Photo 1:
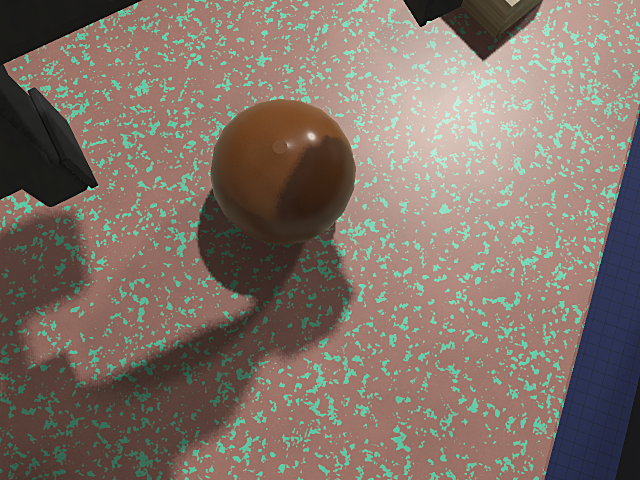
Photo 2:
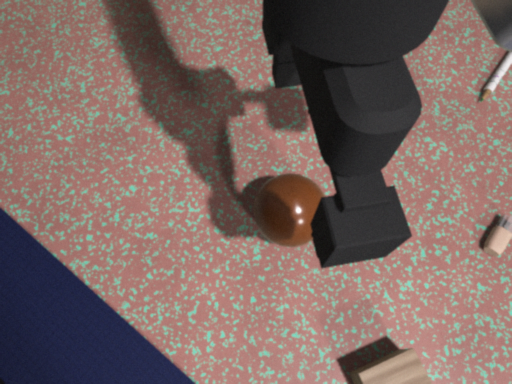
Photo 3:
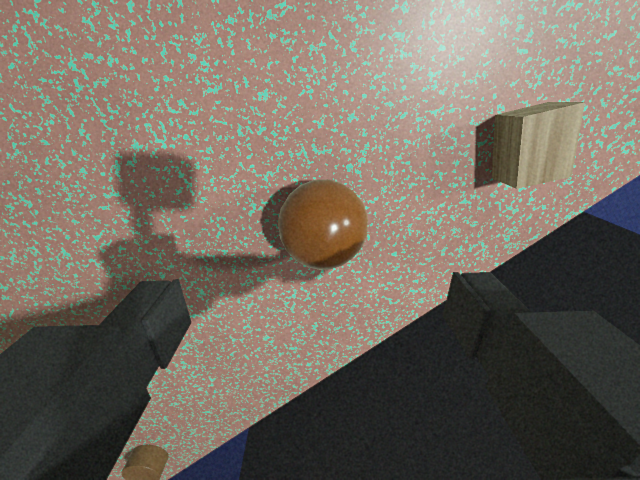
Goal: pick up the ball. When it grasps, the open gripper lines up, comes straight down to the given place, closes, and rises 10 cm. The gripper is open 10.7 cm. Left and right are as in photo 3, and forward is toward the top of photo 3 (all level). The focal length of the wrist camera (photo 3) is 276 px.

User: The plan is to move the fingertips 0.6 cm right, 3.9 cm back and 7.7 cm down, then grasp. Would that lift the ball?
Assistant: No.

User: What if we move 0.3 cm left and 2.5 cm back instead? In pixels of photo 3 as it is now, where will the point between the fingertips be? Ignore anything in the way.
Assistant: [311, 342]

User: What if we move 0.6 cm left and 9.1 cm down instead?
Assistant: [306, 215]
